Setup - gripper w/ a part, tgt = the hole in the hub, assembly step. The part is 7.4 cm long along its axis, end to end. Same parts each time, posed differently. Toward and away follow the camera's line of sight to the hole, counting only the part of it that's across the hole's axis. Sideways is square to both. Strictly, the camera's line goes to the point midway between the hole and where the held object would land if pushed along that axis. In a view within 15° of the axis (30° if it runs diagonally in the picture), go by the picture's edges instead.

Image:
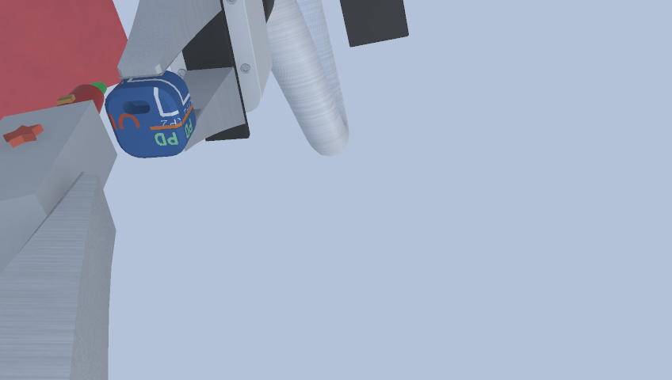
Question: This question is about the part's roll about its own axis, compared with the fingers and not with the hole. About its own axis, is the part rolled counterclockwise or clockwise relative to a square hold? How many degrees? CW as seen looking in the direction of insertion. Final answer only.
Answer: counterclockwise, 8.3°
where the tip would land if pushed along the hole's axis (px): [101, 81]
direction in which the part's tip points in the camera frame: [-0.15, -0.55, 0.82]

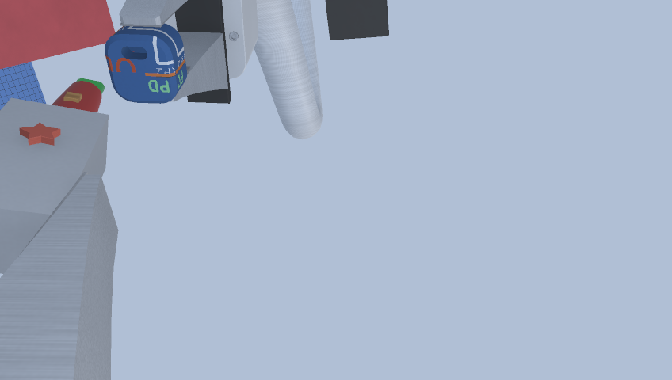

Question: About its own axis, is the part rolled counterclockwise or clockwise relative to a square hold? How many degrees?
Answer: clockwise, 16.2°
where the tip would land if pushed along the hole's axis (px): [124, 51]
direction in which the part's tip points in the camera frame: [-0.16, -0.56, 0.81]

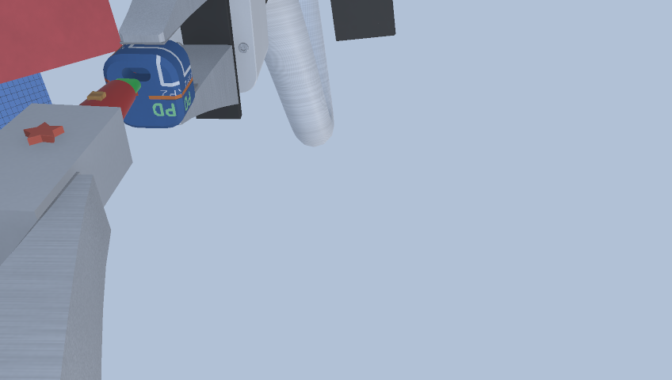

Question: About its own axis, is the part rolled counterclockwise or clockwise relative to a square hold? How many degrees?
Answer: clockwise, 2.3°
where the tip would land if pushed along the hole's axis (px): [135, 74]
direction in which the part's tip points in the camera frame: [0.01, -0.57, 0.82]

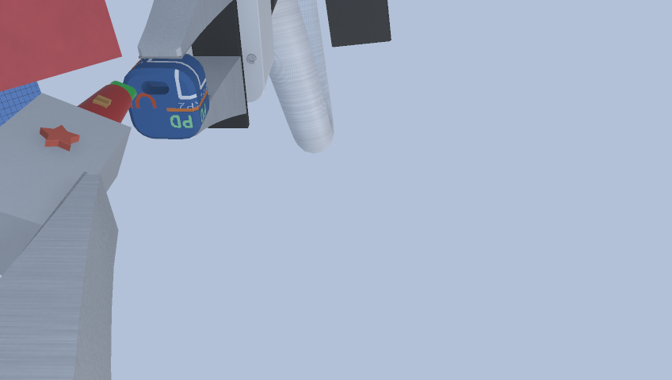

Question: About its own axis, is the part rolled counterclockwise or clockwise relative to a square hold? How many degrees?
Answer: clockwise, 25.6°
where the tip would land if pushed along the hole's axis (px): [134, 76]
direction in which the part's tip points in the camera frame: [-0.02, -0.55, 0.84]

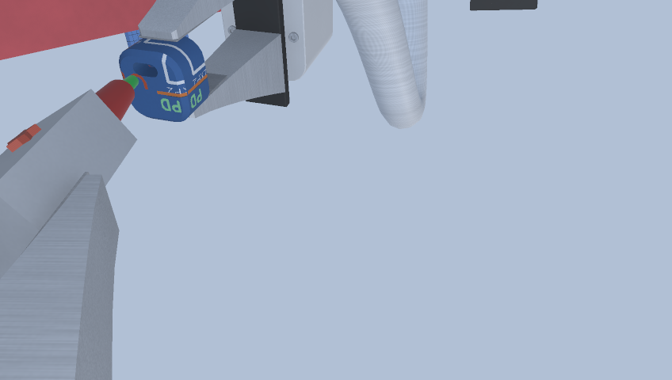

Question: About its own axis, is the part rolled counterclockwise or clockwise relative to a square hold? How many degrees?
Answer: counterclockwise, 30.2°
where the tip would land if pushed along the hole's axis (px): [151, 65]
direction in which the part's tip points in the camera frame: [0.01, -0.57, 0.82]

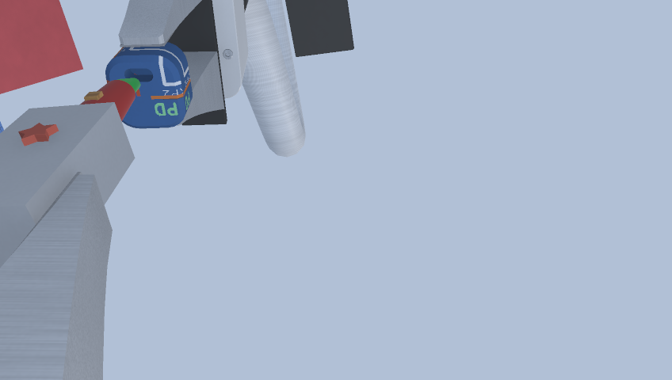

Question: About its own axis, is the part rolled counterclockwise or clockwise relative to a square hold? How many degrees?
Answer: counterclockwise, 5.0°
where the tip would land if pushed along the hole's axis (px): [137, 70]
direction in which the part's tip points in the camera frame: [0.01, -0.57, 0.82]

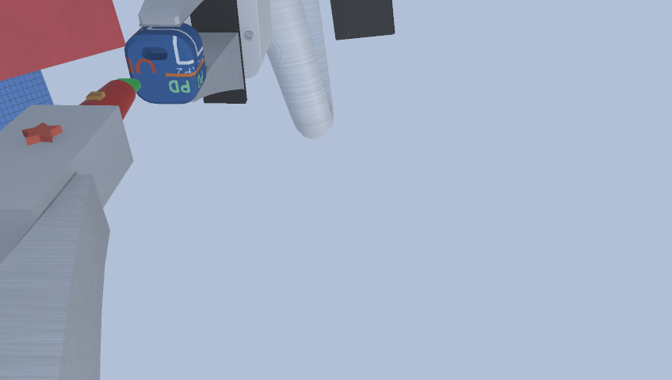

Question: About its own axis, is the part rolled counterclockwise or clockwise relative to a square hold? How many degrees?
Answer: 0.0°
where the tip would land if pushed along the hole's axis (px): [154, 53]
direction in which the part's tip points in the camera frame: [0.01, -0.57, 0.82]

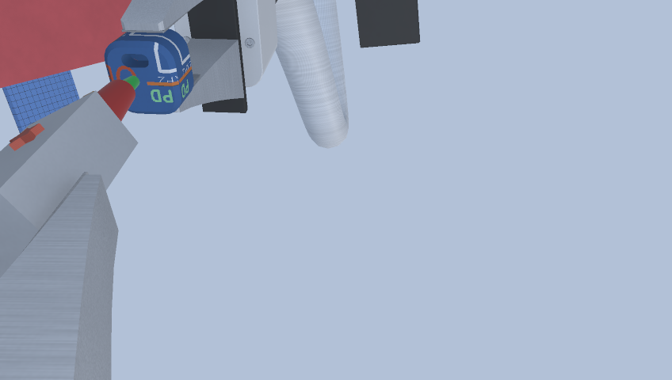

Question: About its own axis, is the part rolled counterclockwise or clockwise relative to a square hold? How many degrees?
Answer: counterclockwise, 26.0°
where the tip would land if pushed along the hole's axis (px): [146, 66]
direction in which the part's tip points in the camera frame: [0.01, -0.57, 0.82]
